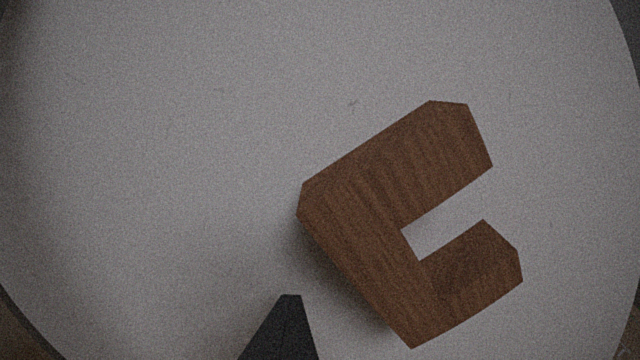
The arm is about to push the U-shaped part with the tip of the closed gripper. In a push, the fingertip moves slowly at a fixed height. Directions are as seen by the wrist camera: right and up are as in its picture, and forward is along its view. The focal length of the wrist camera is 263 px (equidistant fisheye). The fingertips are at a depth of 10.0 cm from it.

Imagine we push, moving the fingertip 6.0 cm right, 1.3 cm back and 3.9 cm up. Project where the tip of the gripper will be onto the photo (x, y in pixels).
(453, 207)

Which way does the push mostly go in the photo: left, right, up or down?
right

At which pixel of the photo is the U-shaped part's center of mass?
(416, 245)

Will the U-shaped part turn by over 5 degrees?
Yes.
